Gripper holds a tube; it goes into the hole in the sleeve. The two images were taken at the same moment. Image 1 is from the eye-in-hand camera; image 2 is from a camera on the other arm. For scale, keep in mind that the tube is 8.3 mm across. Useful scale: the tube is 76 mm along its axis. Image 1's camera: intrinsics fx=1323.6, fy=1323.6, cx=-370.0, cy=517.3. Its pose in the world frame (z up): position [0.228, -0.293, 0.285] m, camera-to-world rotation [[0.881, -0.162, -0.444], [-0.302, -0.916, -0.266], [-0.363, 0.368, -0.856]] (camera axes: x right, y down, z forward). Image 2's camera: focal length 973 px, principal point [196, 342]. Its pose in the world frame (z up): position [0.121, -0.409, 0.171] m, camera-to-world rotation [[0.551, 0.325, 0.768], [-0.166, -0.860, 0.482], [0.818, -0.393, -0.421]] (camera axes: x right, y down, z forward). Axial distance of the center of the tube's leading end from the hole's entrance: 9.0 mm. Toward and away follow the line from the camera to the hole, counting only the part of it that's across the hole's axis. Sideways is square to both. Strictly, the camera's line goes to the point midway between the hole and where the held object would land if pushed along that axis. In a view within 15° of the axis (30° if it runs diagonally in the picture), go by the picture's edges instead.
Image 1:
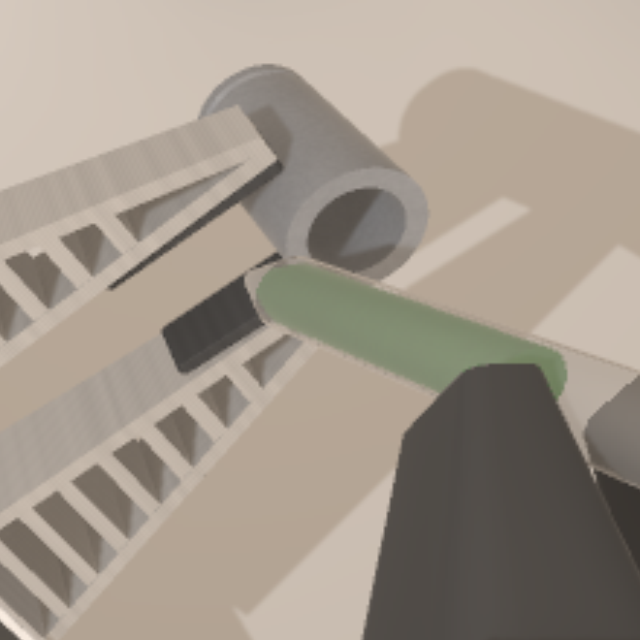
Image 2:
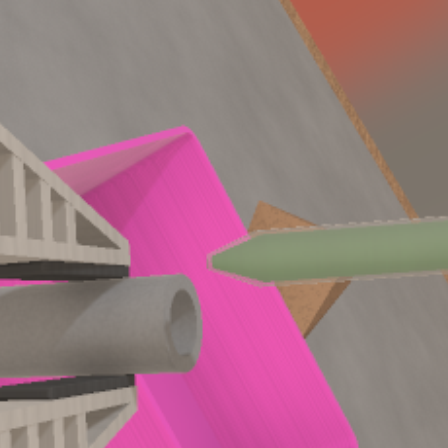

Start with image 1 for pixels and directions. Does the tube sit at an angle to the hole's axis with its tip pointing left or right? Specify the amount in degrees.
17° left
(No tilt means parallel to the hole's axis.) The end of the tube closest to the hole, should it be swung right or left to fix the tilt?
It should be swung right.
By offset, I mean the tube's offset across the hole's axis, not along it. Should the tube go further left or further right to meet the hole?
right
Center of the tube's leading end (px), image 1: [252, 278]
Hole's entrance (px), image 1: [356, 231]
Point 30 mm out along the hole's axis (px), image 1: [467, 352]
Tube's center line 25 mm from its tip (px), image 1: [394, 333]
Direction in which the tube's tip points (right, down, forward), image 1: [-0.13, -0.38, 0.91]
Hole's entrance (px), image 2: [183, 323]
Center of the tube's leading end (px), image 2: [206, 262]
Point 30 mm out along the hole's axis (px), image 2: [368, 313]
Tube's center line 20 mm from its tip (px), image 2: [344, 252]
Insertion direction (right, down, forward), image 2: [-0.92, 0.04, 0.38]
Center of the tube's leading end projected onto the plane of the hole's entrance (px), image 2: [150, 266]
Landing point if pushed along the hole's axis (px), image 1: [229, 245]
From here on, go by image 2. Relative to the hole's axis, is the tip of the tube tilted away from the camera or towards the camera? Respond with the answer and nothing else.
Towards
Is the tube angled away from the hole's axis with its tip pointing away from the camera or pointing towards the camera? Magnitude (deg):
17° towards
